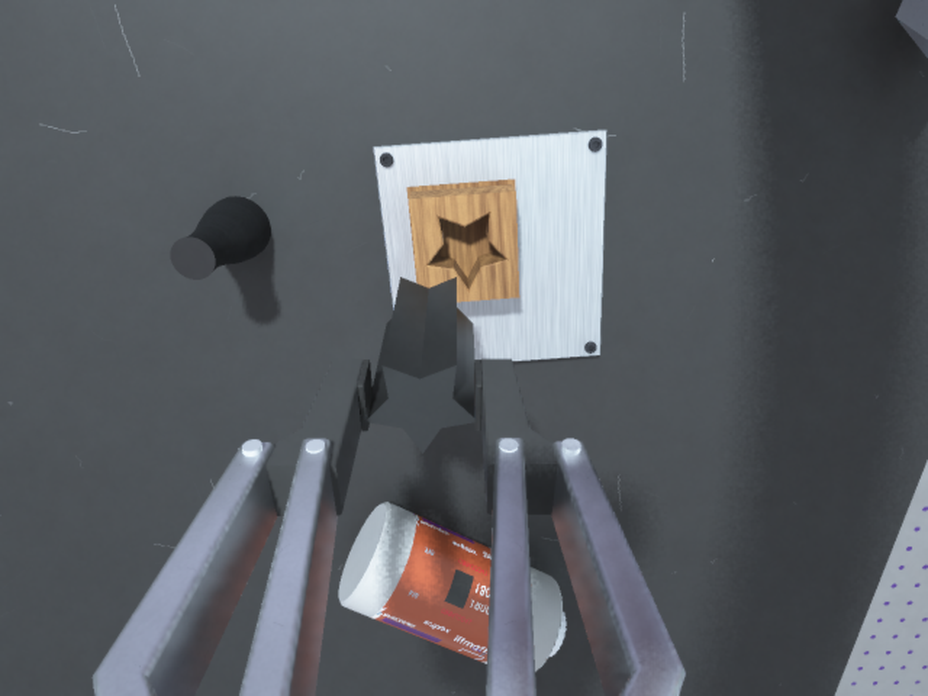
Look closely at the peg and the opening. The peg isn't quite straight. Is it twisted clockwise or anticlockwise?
clockwise

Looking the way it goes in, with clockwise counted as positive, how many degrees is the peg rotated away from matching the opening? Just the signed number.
+4

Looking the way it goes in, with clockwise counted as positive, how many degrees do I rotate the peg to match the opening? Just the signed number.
-4

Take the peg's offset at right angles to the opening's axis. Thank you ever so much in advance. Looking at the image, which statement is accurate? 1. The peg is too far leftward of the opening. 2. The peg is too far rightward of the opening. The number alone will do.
1

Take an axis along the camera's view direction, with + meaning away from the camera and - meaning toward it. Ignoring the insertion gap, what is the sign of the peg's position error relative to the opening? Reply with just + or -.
+

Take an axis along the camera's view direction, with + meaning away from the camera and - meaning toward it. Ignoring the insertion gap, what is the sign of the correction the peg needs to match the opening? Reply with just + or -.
-

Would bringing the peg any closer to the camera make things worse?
No

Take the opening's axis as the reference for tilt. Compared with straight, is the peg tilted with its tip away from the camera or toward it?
It's tilted with its tip toward the camera.
